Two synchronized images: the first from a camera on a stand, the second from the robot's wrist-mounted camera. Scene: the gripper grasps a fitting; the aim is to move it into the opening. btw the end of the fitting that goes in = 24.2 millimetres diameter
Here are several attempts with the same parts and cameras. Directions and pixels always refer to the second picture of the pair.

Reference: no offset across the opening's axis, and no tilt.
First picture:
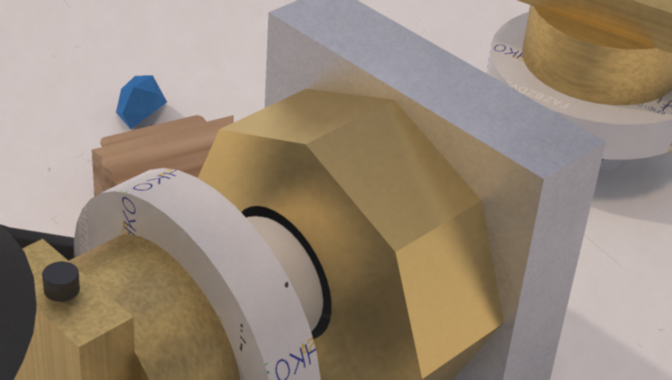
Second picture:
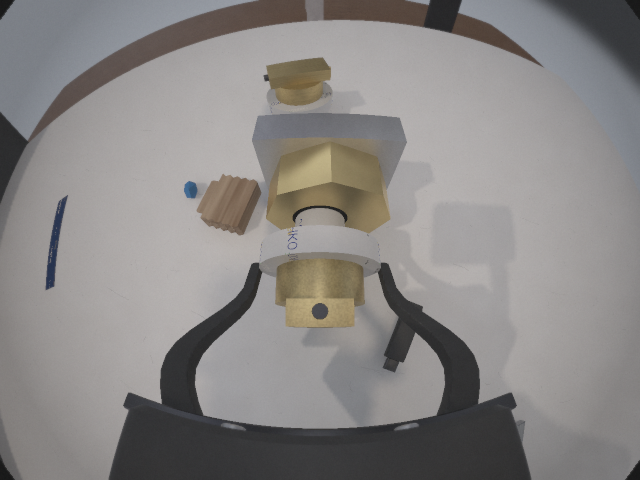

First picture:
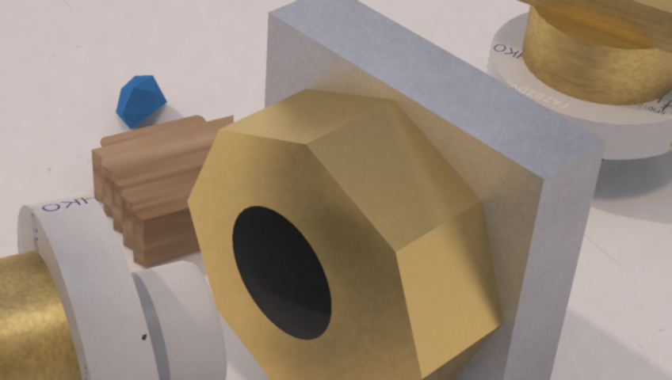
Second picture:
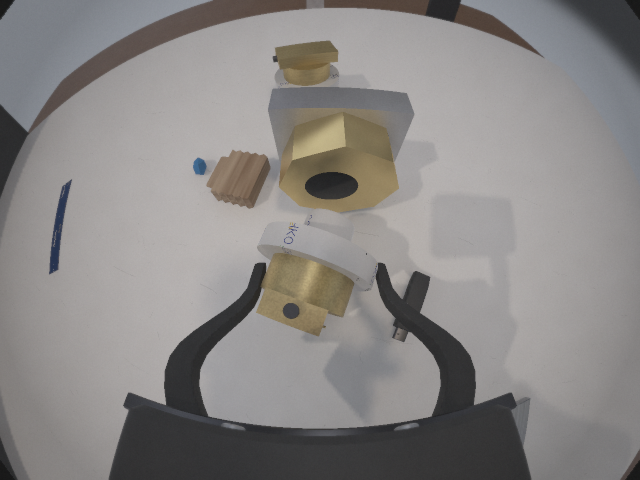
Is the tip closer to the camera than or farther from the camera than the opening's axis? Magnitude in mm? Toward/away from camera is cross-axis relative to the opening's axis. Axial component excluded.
2.2 mm farther
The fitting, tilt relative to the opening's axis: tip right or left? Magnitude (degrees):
19° right
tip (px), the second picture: (331, 221)
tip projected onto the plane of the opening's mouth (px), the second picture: (330, 189)

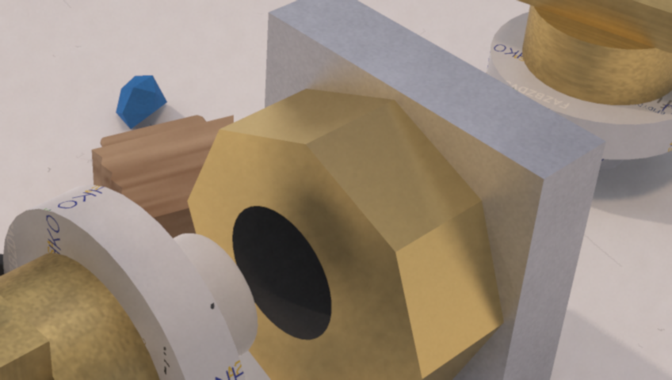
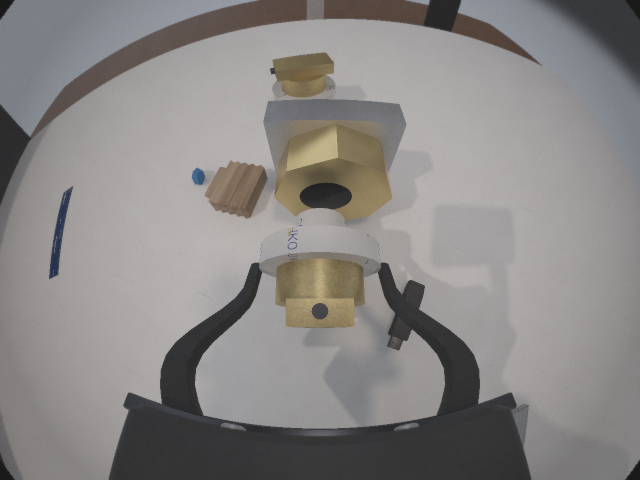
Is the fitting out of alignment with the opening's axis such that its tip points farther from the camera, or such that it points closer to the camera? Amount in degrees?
0°
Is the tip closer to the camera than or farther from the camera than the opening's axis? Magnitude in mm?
0.9 mm closer
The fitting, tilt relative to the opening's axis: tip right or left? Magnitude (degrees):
0°
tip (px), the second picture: (320, 219)
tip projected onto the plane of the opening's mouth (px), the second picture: (320, 196)

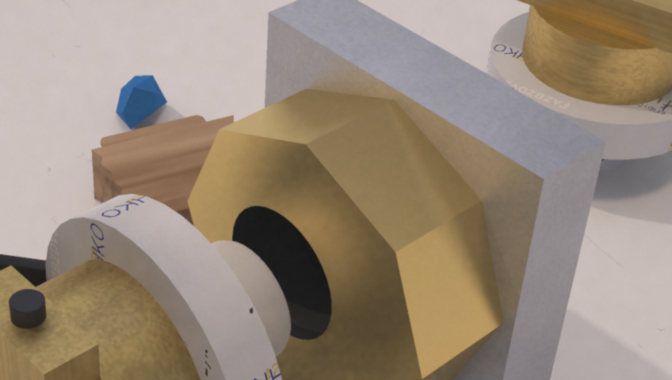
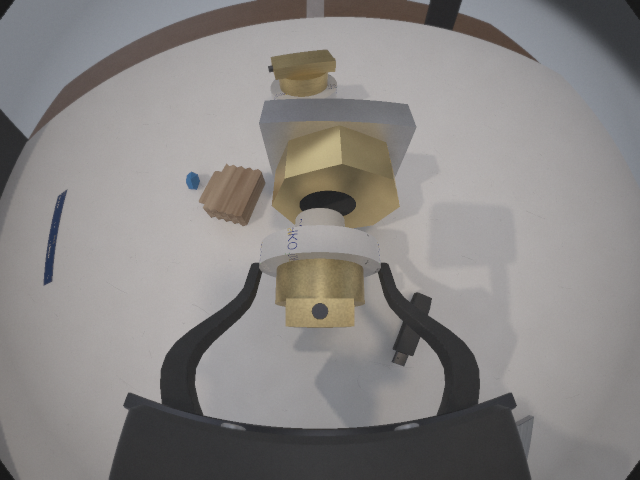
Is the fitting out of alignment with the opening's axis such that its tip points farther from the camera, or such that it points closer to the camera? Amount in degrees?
0°
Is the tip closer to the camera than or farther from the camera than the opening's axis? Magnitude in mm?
5.8 mm farther
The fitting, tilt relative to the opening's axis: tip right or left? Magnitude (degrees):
0°
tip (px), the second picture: (319, 219)
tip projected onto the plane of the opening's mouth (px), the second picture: (319, 211)

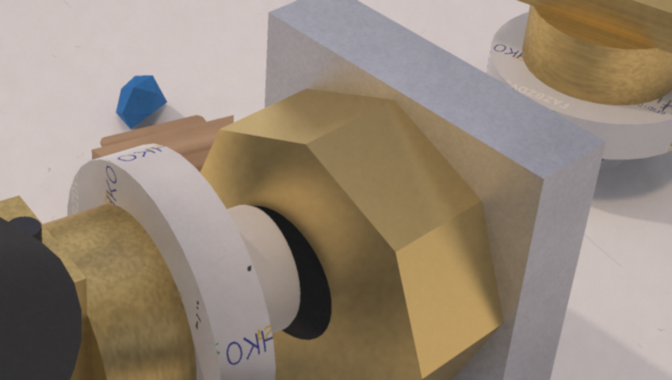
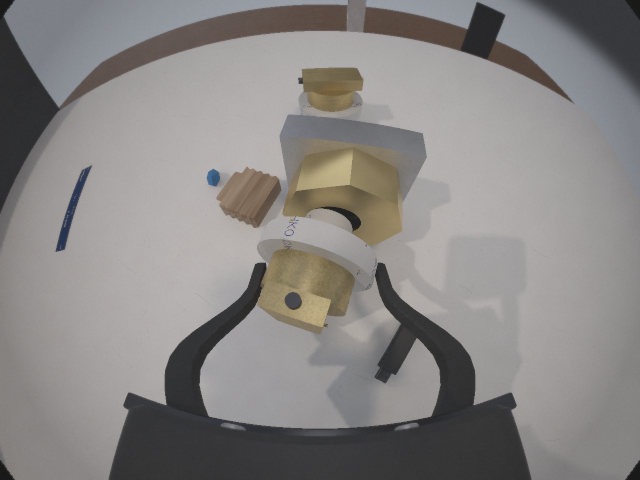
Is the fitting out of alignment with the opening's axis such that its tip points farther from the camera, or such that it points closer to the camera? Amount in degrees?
2° farther
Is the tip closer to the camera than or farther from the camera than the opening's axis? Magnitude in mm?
1.5 mm closer
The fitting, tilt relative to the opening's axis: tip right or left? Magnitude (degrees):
9° right
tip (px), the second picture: (329, 222)
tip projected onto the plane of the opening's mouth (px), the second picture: (330, 219)
